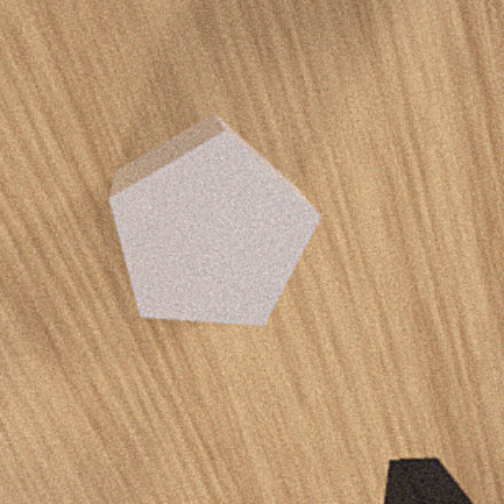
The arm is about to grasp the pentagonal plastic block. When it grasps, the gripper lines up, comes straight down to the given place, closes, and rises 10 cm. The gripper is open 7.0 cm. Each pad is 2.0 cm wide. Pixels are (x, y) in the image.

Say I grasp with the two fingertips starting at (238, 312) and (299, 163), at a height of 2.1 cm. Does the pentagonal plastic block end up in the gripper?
Yes
